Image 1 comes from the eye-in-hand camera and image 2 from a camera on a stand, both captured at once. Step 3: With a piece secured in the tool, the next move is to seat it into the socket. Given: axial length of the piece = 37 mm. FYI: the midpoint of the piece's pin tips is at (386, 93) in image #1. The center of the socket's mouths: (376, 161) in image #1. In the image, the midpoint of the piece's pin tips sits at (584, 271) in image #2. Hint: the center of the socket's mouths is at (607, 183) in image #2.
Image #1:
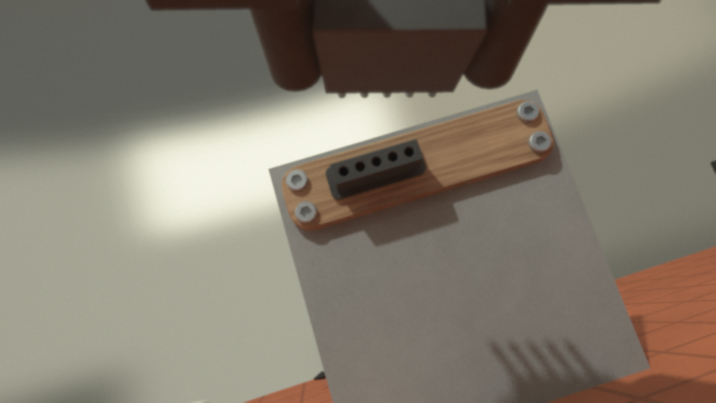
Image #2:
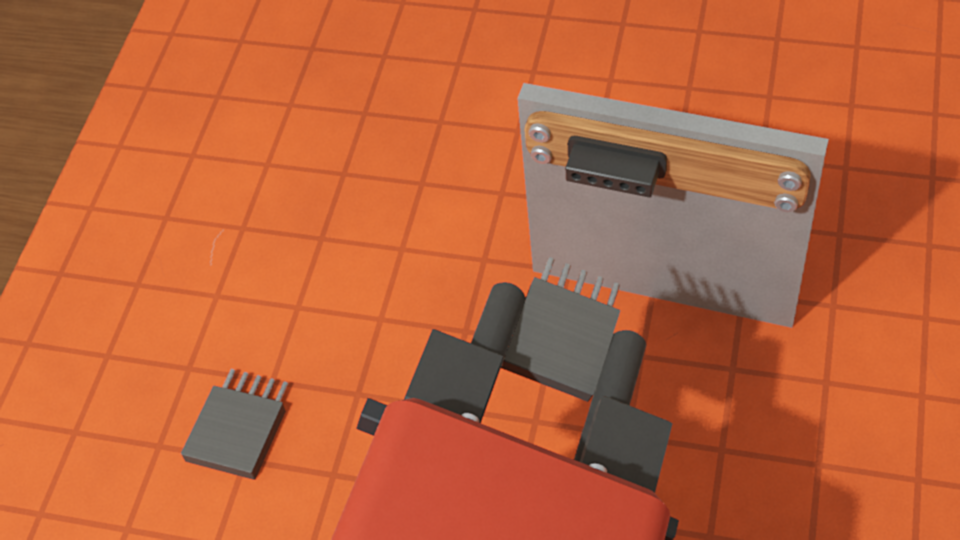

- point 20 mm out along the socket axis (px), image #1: (379, 139)
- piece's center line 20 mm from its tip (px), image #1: (392, 57)
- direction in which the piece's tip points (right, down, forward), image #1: [0.00, 0.12, 0.99]
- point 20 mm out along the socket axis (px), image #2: (590, 234)
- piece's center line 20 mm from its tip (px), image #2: (563, 330)
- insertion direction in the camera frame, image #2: [0.31, -0.79, 0.52]
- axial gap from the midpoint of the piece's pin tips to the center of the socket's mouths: 36.7 mm
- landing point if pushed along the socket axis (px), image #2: (616, 175)
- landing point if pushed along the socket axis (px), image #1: (380, 144)
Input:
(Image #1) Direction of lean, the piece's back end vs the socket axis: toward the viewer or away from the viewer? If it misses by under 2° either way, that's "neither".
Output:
toward
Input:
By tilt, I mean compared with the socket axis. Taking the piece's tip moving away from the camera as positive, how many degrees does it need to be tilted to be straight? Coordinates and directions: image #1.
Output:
-5°
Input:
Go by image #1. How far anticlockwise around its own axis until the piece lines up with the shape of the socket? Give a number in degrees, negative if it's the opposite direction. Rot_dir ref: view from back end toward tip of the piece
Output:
17
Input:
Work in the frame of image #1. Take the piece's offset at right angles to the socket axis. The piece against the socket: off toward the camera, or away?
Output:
away
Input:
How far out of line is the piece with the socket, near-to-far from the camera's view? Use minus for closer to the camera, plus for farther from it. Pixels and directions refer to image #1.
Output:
+5.3 mm
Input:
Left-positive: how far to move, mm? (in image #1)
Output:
0.6 mm
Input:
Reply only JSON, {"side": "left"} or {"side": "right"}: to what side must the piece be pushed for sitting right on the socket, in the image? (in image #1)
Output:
{"side": "left"}
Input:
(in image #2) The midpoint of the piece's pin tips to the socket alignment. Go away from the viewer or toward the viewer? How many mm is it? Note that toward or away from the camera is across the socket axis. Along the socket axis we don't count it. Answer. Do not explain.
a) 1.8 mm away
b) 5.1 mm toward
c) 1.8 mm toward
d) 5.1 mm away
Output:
d
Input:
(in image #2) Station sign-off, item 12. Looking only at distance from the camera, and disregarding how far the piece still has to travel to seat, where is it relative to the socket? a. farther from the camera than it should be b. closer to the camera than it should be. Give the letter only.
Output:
b
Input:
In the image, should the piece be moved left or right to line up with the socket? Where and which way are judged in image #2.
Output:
Left
